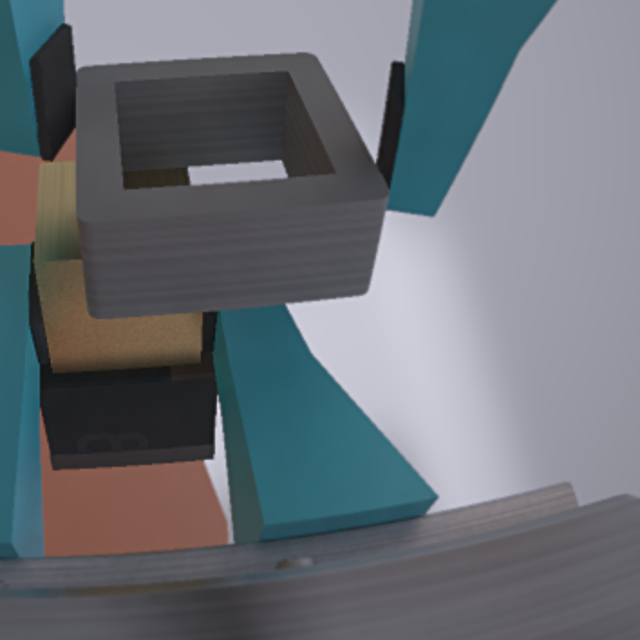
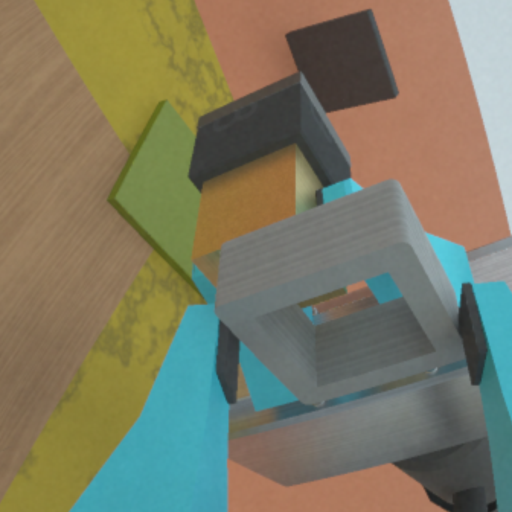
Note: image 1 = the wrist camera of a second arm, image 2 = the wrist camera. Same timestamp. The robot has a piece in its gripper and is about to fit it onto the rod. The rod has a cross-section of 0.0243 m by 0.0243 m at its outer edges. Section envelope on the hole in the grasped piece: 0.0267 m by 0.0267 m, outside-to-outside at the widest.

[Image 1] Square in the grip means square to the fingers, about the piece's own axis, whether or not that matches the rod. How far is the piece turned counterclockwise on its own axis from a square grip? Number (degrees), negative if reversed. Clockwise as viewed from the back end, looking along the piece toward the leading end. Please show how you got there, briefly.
Across its leading end, its midline runs from (85, 227) to (336, 207)
Square in the fingers, that would run from (93, 198) to (340, 238)
So it's rolled about 21° counterclockwise
Answer: 21
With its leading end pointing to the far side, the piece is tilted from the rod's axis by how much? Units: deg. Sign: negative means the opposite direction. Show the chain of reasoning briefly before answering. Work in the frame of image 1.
If it were straight, the piece would be seen about 50° from end-on
It's seen about 50° from end-on
Its back end leans 50 - 50 = 0°
Answer: 0
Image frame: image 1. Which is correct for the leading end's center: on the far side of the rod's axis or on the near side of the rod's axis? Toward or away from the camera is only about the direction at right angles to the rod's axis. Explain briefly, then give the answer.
Image 1: leading end at (213, 218), rod at (115, 203)
Image 2: leading end at (344, 271), rod at (270, 277)
Let g be the gap along the axis, d the offset away from image 1's camera, and s the offset to the right in image 1
s ≈ 14.9 mm
In image 1 it looks -3.3 mm out along the axis: 0.78 g + 0.62 d - 0.05 s = -3.3
In image 2 it looks -1.6 mm out along the axis: 0.74 g - 0.61 d - 0.29 s = -1.6
Solving: g = 0.1 mm, d = -4.3 mm
Answer: Near side
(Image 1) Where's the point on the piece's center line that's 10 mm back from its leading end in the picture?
(215, 164)
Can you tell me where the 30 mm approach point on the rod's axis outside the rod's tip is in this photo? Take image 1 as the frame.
(102, 27)
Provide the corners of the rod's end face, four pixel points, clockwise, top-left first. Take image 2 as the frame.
(190, 260), (295, 219), (347, 293), (250, 325)
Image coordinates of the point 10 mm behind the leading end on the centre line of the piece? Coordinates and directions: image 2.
(347, 308)
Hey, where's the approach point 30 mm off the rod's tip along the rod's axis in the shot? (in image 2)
(267, 399)
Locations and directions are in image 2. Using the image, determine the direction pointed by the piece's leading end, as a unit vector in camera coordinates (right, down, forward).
[-0.03, -0.68, 0.73]
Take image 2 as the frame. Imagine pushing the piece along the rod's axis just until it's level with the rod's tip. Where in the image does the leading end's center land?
(344, 271)
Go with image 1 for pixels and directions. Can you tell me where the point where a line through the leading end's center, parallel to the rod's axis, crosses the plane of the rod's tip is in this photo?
(213, 219)
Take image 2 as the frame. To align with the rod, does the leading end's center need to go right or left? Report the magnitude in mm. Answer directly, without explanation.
Left, 15.4 mm
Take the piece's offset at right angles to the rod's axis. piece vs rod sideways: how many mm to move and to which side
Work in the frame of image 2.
15.4 mm, left
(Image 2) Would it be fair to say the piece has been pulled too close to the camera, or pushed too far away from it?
pulled
